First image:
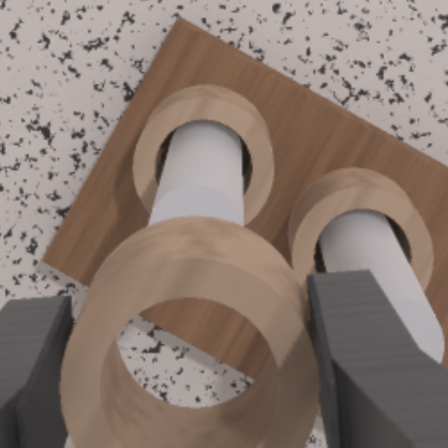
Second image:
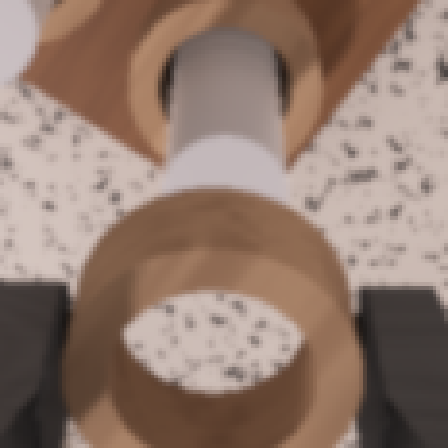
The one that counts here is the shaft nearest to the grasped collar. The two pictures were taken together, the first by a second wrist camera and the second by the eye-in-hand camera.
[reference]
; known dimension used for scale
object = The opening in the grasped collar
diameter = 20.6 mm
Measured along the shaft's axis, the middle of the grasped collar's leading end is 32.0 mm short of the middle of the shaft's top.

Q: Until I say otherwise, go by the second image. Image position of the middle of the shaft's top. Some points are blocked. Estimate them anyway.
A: [225, 193]

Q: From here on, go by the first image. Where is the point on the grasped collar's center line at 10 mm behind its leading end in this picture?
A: [191, 368]

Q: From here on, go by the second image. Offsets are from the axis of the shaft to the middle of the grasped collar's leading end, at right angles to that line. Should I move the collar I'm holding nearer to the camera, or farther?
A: I should move it farther.

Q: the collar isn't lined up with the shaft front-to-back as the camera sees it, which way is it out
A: forward, toward the camera

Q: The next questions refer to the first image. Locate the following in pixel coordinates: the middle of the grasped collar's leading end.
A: [195, 328]

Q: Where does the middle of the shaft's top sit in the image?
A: [195, 233]

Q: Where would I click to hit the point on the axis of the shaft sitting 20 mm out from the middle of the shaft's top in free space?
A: [189, 283]

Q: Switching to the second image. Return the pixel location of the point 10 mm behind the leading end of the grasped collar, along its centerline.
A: [212, 360]

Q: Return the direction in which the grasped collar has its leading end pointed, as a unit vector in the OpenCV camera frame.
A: [0.00, -0.32, 0.95]

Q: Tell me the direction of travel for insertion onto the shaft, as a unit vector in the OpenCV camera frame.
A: [0.00, -0.32, 0.95]

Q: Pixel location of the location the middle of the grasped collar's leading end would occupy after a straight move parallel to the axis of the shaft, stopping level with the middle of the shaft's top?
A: [215, 186]

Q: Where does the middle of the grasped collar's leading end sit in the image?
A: [213, 311]

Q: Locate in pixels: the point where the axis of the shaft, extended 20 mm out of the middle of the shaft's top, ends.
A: [225, 266]

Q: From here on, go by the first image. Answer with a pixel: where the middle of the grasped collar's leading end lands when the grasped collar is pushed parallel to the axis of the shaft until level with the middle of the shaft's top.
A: [203, 238]

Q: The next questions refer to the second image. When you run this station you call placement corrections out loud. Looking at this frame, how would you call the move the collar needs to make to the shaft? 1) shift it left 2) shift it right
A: 2

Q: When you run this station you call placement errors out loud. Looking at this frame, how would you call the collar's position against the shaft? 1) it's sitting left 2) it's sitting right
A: 1

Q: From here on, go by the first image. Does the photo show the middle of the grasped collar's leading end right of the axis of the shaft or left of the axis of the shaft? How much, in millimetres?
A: right, 1.4 mm
